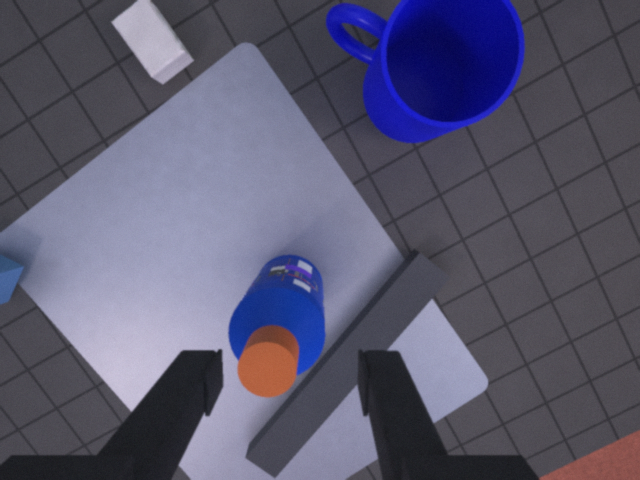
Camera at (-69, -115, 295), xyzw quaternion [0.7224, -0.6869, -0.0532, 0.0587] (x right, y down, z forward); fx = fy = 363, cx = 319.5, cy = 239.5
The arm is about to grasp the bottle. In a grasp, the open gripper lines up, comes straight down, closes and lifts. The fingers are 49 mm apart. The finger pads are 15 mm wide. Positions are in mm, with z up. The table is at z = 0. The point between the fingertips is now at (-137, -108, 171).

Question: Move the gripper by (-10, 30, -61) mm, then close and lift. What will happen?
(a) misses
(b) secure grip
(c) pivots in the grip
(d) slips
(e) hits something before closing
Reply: e
